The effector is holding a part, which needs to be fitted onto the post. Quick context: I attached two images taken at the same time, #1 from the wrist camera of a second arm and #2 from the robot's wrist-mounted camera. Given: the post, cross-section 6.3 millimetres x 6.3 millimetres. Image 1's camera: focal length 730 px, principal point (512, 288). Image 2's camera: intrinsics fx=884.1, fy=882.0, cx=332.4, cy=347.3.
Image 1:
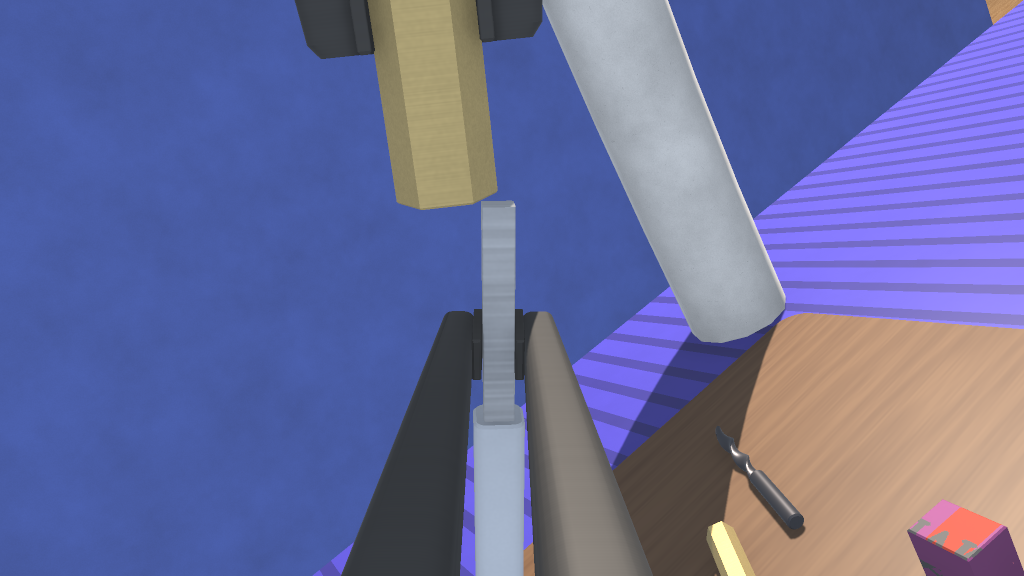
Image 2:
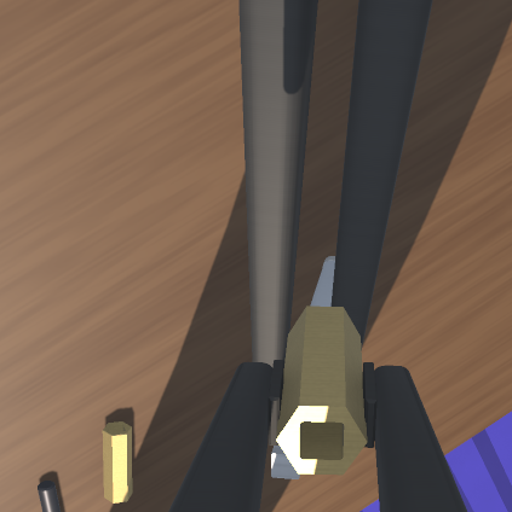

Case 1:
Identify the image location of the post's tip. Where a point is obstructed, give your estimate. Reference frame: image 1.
(498, 204)

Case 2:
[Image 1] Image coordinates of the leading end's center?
(447, 198)

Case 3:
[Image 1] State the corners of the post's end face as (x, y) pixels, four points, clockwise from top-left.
(480, 201), (513, 200), (515, 207), (481, 207)

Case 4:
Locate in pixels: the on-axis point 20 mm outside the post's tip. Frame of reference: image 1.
(497, 95)

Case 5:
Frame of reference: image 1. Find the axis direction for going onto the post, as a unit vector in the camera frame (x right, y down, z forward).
[0.00, 0.95, 0.30]

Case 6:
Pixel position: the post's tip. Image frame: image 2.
(285, 466)

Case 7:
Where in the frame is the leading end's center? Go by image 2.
(324, 334)

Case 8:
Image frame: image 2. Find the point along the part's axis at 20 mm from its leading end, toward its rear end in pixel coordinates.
(323, 382)

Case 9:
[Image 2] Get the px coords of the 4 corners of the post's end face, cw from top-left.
(270, 453), (299, 455), (299, 479), (271, 477)

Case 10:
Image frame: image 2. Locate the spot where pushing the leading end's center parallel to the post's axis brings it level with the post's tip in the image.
(328, 318)

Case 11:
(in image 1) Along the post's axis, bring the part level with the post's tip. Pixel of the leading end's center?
(449, 254)

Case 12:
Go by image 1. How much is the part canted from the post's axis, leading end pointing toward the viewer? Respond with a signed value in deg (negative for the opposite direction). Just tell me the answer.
-1

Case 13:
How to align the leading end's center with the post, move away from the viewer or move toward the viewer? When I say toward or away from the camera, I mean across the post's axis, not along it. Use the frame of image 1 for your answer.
away

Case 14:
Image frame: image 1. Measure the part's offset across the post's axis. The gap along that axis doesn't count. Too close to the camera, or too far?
Too close.

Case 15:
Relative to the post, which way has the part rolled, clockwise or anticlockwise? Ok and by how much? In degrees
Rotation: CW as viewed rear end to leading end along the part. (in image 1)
0°

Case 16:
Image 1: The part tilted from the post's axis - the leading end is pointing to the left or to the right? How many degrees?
6° right

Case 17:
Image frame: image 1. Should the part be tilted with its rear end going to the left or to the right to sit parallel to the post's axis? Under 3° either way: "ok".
right

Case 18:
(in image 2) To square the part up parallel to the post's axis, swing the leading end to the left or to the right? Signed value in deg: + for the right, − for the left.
6

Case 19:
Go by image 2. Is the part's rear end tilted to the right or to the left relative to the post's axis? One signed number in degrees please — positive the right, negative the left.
6
